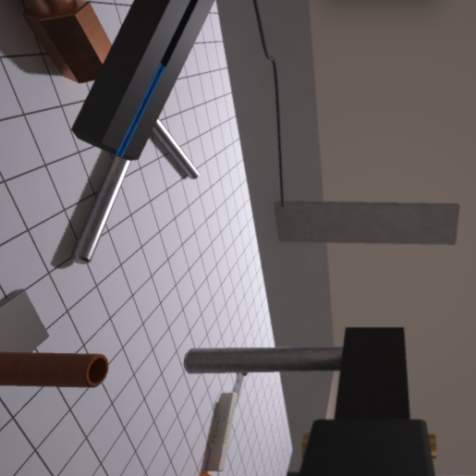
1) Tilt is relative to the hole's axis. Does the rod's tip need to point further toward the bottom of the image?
No

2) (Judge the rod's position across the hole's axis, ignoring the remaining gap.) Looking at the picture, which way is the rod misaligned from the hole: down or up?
Up

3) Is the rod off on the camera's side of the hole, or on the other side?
the camera's side

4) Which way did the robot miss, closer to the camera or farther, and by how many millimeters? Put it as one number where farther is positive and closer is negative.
-7.8 mm

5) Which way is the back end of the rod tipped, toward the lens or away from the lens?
Away from the lens

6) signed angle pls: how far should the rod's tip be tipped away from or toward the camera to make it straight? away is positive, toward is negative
+10°
